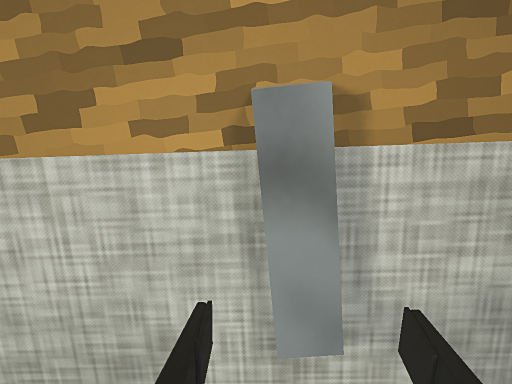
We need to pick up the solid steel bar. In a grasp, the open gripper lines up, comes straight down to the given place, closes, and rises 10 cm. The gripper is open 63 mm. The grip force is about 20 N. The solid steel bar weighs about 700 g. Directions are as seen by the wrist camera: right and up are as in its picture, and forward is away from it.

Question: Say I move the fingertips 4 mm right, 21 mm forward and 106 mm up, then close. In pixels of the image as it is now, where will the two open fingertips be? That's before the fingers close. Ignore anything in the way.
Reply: [228, 32] and [390, 35]

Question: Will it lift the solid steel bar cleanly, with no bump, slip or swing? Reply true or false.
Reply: false

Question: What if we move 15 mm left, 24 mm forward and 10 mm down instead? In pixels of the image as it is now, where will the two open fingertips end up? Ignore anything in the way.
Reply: [181, 327] and [340, 333]

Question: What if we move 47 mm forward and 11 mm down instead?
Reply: [223, 311] and [362, 316]

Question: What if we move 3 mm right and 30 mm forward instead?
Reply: [226, 298] and [379, 303]

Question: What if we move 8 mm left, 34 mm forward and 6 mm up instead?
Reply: [202, 281] and [351, 286]

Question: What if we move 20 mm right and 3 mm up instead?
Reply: [273, 312] and [461, 319]

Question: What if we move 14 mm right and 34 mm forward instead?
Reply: [253, 296] and [403, 302]
